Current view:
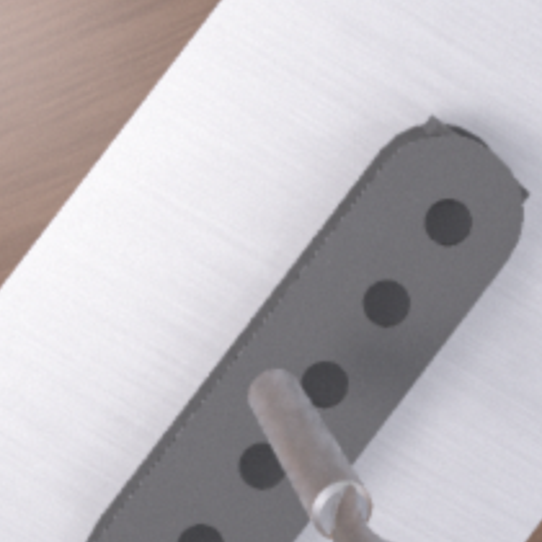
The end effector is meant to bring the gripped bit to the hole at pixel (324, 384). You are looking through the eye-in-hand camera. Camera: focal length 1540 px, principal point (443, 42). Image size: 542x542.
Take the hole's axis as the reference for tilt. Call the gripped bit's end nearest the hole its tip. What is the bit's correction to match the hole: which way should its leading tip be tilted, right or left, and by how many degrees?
Right, 15 degrees

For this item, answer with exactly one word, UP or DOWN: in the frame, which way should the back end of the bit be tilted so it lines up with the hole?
UP

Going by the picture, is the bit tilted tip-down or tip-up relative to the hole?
tip-up

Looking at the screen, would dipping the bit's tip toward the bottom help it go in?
Yes

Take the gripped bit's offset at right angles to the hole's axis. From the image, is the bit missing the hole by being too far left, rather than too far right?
Yes

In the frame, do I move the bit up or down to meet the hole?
down

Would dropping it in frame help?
Yes

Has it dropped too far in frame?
No
